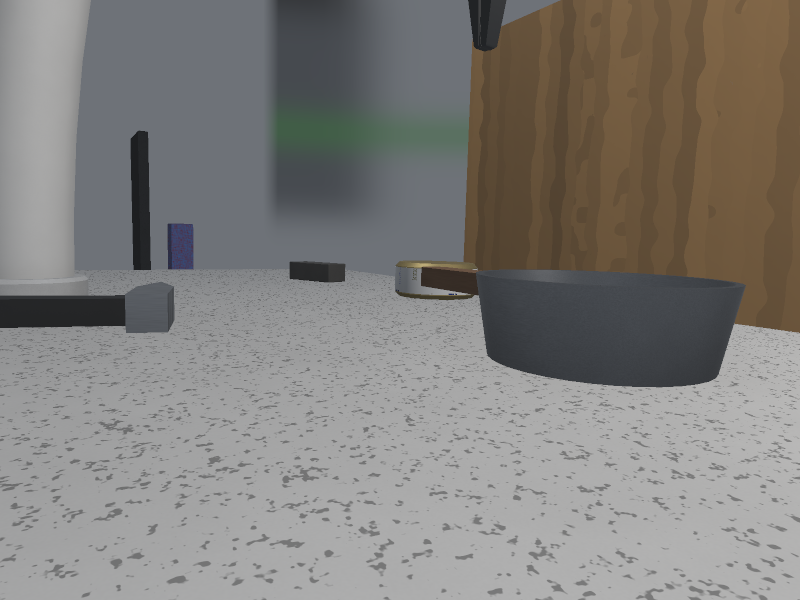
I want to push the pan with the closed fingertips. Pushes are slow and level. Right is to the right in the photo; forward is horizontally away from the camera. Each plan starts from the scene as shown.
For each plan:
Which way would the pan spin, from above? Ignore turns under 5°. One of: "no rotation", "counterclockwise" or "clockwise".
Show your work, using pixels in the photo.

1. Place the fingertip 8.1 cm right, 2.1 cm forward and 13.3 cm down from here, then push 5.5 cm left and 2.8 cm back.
Center of mass: (585, 327)
Path: (597, 280) to (521, 281)
Looking along the push, its line passes 4.6 cm right of the center of mass.
Pushing on the right turns it counterclockwise.
Answer: counterclockwise

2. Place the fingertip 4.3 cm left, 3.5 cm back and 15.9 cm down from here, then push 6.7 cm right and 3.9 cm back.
Center of mass: (585, 327)
Path: (403, 330) to (544, 347)
Looking along the push, its line passes 4.1 cm right of the center of mass.
Pushing on the right turns it counterclockwise.
Answer: counterclockwise

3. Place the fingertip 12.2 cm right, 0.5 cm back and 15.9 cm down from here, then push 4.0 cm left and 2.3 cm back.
Center of mass: (585, 327)
Path: (679, 329) to (627, 333)
The line of the push goes through the center of mass.
That leaves almost no lever to turn it.
Answer: no rotation

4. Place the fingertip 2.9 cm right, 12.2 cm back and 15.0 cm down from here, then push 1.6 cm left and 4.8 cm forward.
Center of mass: (585, 327)
Path: (589, 348) to (522, 327)
Looking along the push, its line passes 4.7 cm left of the center of mass.
Pushing on the left turns it clockwise.
Answer: clockwise

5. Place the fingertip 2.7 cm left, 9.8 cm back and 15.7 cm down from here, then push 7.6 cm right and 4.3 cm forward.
Center of mass: (585, 327)
Path: (440, 351) to (584, 338)
Looking along the push, its line passes 0.8 cm right of the center of mass.
Pushing on the right turns it counterclockwise.
Answer: counterclockwise

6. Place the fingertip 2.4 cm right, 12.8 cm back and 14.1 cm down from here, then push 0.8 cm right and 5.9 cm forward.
Center of mass: (585, 327)
Path: (583, 329) to (559, 309)
Looking along the push, its line passes 1.8 cm left of the center of mass.
Pushing on the left turns it clockwise.
Answer: clockwise
